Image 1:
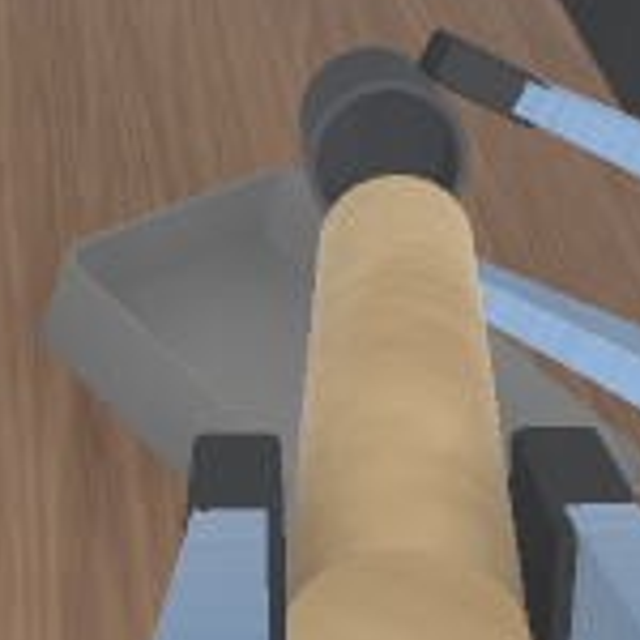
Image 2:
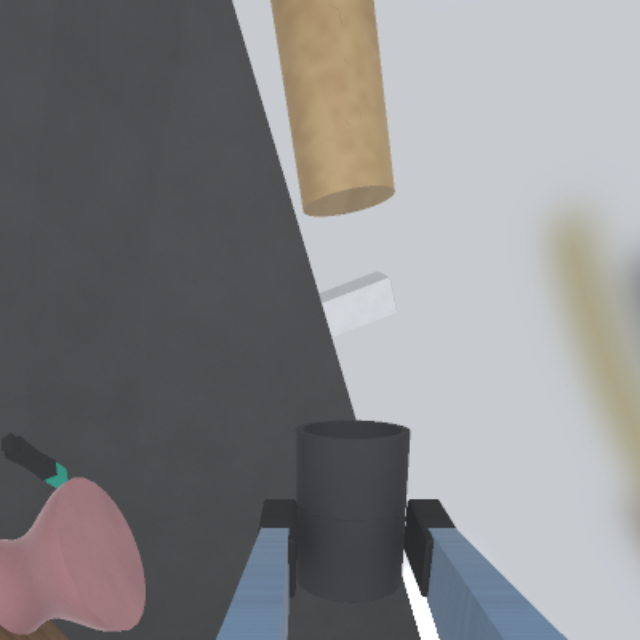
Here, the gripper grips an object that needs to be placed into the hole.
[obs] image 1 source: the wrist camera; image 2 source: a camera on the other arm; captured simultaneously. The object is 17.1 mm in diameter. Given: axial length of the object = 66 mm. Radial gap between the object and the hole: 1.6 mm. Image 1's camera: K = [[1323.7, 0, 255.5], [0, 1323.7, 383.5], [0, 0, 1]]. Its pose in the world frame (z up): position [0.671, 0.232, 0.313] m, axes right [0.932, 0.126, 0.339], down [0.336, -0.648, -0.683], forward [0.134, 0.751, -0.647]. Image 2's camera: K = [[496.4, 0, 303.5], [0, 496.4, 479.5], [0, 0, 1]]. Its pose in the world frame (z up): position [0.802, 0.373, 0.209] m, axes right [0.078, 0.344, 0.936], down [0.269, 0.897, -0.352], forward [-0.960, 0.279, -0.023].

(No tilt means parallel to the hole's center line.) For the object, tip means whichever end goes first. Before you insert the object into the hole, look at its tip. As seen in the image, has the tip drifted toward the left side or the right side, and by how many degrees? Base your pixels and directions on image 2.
The right side, 9.7 degrees

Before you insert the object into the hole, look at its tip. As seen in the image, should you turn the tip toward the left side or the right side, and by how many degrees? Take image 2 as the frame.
The left side, 9.7 degrees

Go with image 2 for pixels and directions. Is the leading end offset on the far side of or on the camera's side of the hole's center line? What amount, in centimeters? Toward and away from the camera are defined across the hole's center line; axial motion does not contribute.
far side, 0.24 cm

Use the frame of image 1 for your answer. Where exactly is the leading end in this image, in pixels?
x=395, y=247

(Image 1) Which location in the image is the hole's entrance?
x=387, y=162

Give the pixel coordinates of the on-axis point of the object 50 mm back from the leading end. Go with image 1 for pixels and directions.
x=401, y=508

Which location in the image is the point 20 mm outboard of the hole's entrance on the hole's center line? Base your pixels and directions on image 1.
x=402, y=196

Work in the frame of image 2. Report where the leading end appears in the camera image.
x=348, y=202

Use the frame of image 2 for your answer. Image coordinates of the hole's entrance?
x=352, y=428

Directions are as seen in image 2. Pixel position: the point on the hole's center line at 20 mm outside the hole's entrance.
x=354, y=326

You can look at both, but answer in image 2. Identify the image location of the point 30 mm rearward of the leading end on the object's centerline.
x=322, y=9

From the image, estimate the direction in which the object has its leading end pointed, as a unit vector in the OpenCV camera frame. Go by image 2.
[0.17, 0.95, 0.26]

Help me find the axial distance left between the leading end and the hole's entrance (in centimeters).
4.21 cm

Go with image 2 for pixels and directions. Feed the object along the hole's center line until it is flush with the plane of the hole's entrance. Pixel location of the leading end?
x=343, y=426

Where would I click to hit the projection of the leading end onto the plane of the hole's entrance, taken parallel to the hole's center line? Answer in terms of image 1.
x=366, y=165

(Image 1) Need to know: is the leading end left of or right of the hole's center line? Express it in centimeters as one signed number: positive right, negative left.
-0.29

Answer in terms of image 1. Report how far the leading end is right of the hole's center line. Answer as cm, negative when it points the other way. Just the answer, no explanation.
-0.29

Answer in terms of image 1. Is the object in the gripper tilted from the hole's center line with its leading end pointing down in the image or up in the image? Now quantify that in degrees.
up, 8.5°

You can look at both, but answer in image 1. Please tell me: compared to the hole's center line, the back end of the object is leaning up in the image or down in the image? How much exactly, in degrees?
down, 8.5°
